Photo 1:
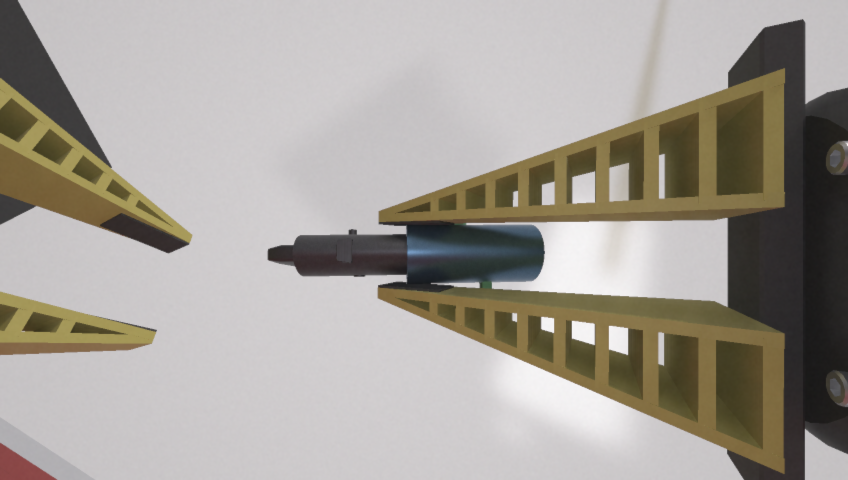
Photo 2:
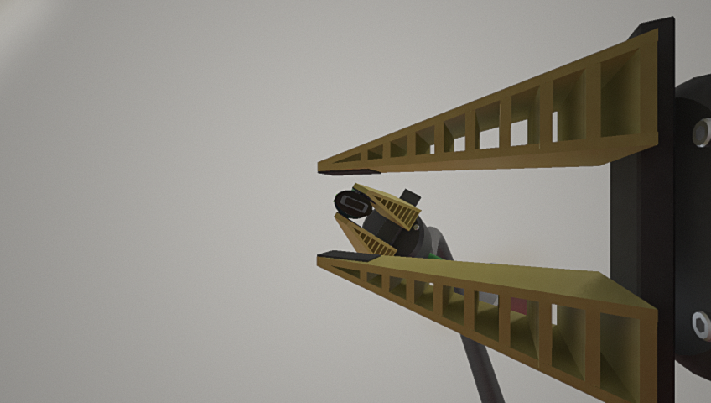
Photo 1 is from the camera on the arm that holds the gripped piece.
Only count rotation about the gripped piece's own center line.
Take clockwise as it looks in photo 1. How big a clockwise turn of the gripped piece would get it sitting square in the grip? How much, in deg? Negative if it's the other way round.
-10
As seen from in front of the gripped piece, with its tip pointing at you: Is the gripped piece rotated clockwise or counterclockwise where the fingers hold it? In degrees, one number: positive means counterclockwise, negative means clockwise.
10
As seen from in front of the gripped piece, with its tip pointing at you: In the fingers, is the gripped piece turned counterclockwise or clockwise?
counterclockwise
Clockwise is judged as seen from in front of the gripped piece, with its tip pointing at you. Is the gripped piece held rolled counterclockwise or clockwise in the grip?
counterclockwise
